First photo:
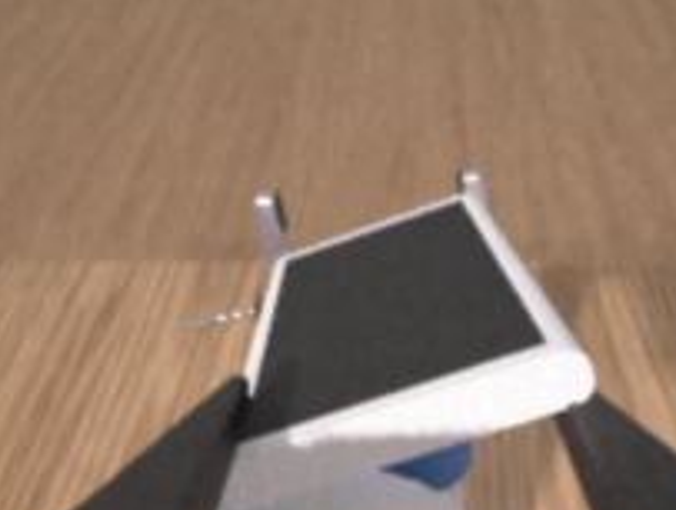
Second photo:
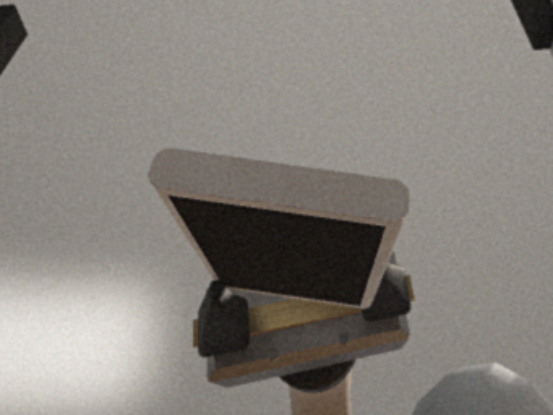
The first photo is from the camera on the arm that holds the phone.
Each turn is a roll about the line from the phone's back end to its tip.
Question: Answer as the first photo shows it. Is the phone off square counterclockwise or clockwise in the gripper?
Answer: counterclockwise
